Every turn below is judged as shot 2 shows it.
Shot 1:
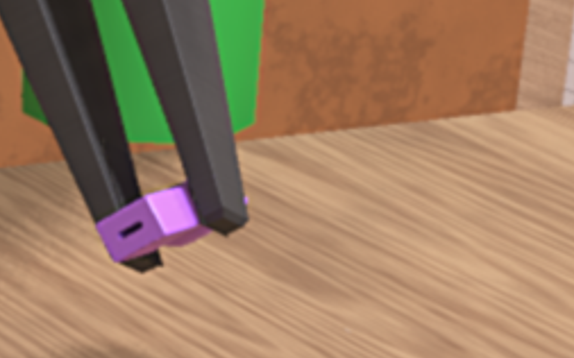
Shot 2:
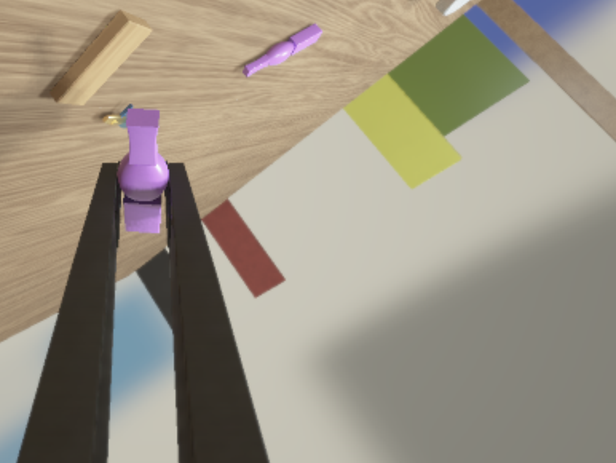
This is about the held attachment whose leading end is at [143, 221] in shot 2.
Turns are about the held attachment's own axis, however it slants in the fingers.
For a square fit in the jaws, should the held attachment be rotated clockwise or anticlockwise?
anticlockwise
